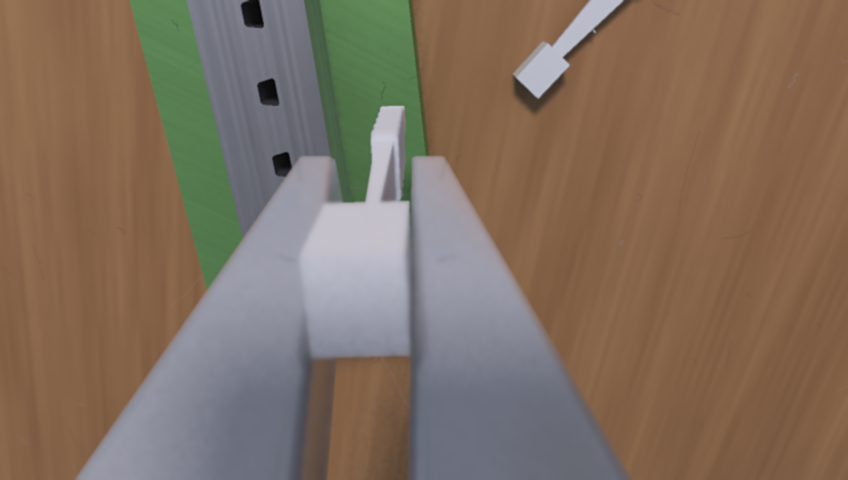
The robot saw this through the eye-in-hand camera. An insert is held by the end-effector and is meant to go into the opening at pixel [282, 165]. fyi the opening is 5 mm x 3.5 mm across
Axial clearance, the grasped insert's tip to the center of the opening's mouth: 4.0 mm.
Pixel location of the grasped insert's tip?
(396, 118)

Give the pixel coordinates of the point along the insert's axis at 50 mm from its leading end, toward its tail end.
(377, 209)

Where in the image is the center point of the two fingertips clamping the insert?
(377, 191)

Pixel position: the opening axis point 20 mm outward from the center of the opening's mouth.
(256, 197)

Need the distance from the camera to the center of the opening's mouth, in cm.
12.2 cm

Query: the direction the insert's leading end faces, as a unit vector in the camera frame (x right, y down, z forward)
[0.00, -0.37, 0.93]

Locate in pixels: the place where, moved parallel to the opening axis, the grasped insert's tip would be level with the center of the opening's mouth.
(397, 114)

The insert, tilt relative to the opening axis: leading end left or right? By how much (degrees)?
0°

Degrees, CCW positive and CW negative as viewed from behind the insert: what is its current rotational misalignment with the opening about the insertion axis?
-5°

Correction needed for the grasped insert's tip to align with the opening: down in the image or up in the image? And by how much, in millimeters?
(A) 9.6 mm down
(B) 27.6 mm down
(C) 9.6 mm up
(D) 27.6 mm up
A

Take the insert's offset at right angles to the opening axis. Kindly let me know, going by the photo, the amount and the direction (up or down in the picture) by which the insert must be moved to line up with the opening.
Down, 9.6 mm
